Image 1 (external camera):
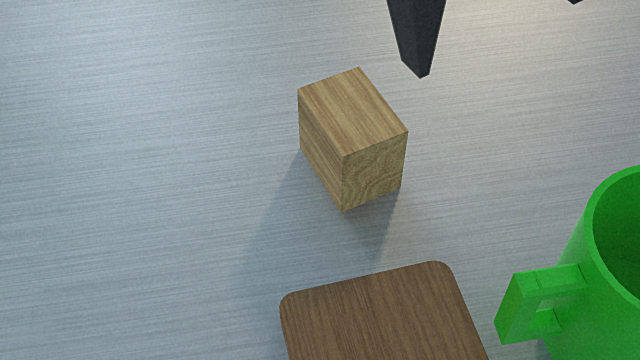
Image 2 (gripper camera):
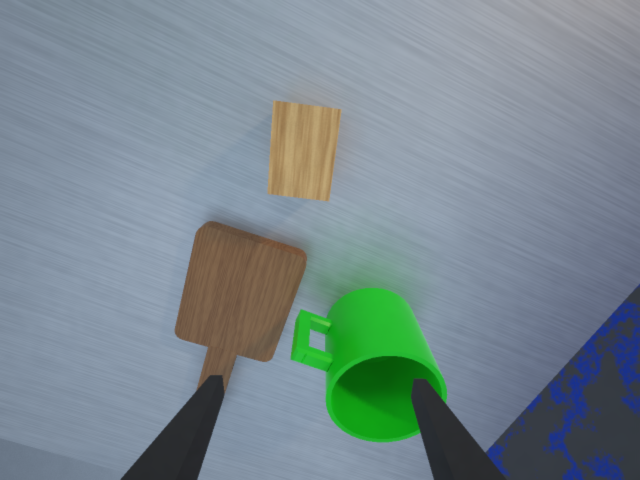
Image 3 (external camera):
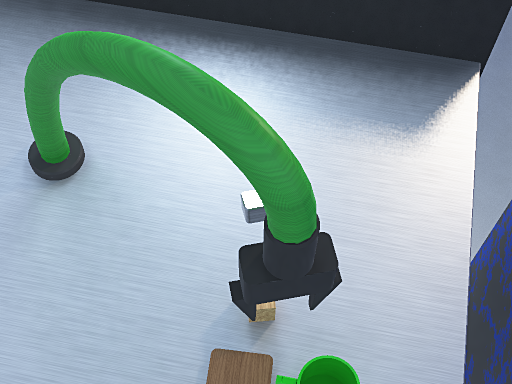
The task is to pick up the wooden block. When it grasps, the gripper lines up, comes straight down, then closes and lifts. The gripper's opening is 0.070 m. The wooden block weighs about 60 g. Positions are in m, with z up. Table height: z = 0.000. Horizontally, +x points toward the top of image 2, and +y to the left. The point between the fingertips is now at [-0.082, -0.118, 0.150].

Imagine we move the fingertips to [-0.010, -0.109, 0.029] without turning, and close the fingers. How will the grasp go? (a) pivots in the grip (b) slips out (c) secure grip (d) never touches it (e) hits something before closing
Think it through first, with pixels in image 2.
Open fingertips: [251, 150] and [360, 151]
Their height above the table: 0.029 m
Way in: clear.
The fingers overlap it by 0.021 m from their tips.
Width at the pads: 0.039 m
Once gripped, the pads press on it about 5° from head-on.
Weight: about 60 g
Center of mass: [304, 149], 0.001 m horizontally from the middle of where it's gripped
The pads can hold that.
Answer: c

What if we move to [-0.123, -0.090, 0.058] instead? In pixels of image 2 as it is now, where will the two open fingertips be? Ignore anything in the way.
[227, 324] and [329, 326]

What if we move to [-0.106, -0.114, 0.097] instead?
[249, 341] and [375, 343]

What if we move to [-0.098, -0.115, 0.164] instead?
[206, 450] and [408, 453]

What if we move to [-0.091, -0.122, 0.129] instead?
[248, 362] and [406, 365]

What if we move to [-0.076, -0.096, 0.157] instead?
[152, 383] and [354, 387]
